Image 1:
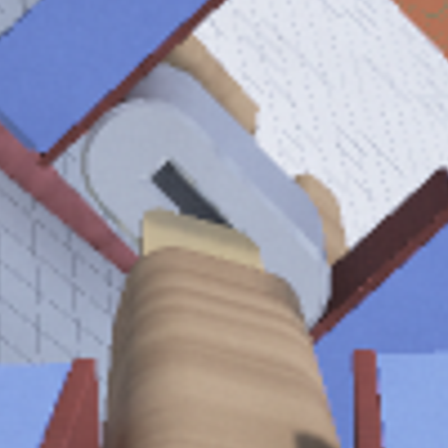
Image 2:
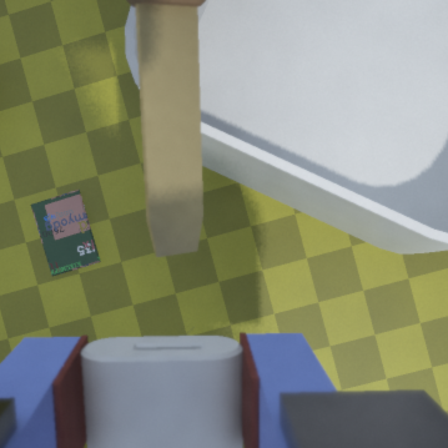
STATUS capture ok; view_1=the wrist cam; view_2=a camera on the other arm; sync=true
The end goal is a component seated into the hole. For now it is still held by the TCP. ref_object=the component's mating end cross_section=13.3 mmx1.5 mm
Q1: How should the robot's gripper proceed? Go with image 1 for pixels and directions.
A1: Swing the component's rear end 2.5° to the left, pivoting on its tip. Turn it 29.8° clockwise, as seen from its rear end. Move the component 3.7 mm toward the bottom of the picture. Then push it straight in.
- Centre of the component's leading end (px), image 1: (198, 221)
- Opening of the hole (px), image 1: (200, 214)
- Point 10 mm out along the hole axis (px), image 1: (197, 230)
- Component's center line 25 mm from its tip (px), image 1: (202, 265)
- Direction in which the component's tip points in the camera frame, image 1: [-0.10, -0.18, 0.98]
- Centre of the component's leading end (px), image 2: (176, 253)
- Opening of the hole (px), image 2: (169, 346)
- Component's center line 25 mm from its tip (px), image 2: (172, 138)
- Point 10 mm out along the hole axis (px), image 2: (167, 305)
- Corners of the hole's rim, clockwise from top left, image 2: (137, 344), (201, 343), (201, 347), (136, 349)
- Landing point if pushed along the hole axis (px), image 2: (179, 349)
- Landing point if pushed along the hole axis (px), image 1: (203, 185)
